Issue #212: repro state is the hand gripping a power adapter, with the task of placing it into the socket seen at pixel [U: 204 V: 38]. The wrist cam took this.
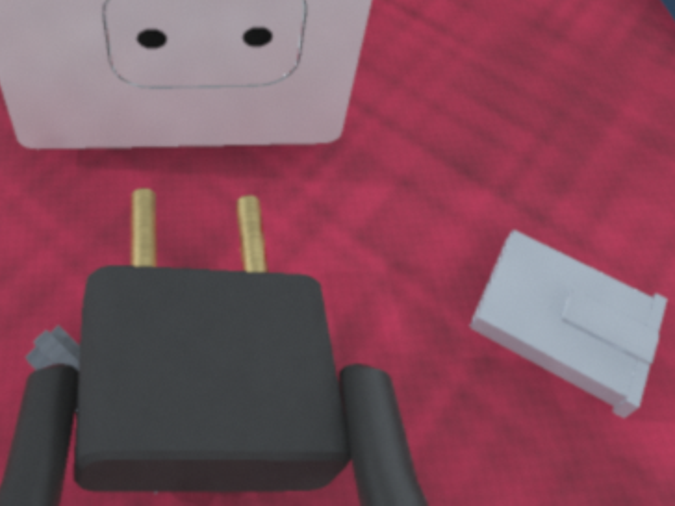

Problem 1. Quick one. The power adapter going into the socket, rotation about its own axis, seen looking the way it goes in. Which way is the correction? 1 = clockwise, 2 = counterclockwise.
2

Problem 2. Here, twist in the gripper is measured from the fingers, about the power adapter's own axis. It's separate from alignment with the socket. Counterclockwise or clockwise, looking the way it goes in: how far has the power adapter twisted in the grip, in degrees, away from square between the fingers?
clockwise, 11 degrees

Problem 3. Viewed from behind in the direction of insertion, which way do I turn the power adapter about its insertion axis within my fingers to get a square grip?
Anticlockwise

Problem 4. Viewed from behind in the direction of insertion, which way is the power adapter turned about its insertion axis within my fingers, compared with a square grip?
Clockwise

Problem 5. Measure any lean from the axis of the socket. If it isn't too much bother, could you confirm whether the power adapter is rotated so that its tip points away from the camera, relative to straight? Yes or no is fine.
Yes

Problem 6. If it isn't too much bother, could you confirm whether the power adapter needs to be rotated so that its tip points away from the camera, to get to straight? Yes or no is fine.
No

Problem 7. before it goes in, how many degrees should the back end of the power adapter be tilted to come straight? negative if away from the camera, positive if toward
-3°

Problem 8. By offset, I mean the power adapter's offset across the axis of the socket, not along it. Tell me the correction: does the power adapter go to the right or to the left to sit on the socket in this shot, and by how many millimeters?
To the right, 2.3 millimeters

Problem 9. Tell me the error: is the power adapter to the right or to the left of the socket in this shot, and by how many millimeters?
To the left, 2.3 millimeters

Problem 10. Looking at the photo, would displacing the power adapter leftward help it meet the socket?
No

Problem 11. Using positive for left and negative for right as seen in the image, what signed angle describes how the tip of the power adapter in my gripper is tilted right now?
2°

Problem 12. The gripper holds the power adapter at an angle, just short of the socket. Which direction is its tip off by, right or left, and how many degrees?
Left, 2 degrees

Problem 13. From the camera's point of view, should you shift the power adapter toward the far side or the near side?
The near side

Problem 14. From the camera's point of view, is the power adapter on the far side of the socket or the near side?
The far side

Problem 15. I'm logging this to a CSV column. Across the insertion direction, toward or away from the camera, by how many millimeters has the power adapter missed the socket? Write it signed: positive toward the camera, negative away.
-18.1
